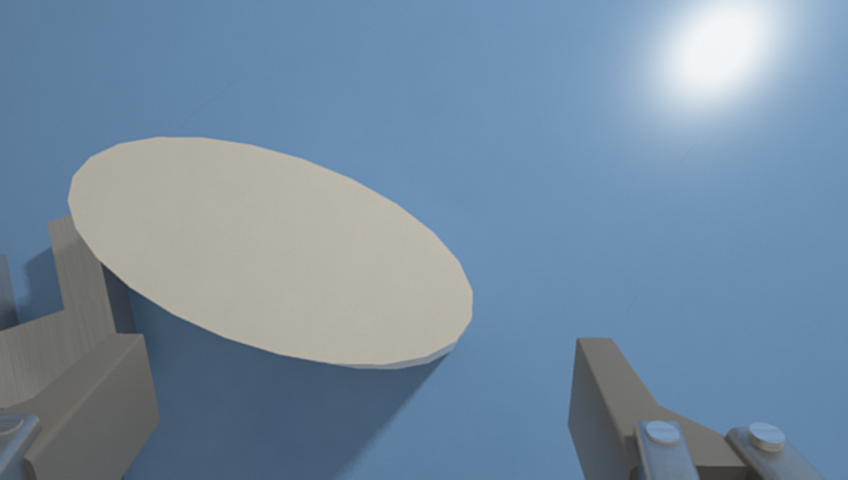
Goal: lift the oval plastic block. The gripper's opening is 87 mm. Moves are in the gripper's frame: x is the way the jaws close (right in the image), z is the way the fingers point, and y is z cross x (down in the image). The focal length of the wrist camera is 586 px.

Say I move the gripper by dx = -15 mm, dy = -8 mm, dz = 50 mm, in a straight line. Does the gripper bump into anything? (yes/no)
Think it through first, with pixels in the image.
Path of the gripper's tip: (360, 381) to (328, 253)
Height above the table: 65 mm to 28 mm
After 29 mm, a finger hits the oval plastic block at (167, 309).
Answer: yes

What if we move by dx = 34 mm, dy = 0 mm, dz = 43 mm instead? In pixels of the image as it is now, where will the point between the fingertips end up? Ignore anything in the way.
(502, 290)

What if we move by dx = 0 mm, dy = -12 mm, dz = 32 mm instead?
(374, 266)

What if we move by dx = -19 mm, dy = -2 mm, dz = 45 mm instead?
(312, 280)
